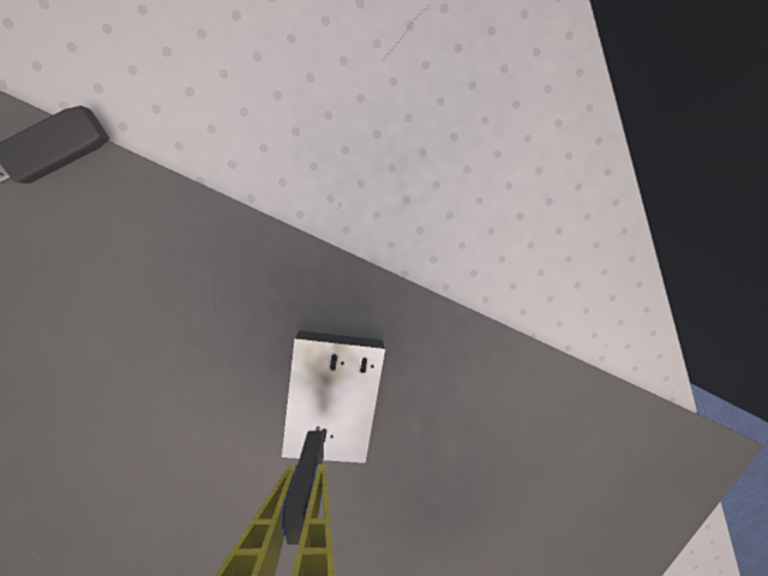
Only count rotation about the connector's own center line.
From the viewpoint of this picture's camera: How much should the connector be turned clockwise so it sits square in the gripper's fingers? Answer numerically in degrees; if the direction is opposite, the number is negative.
0.0
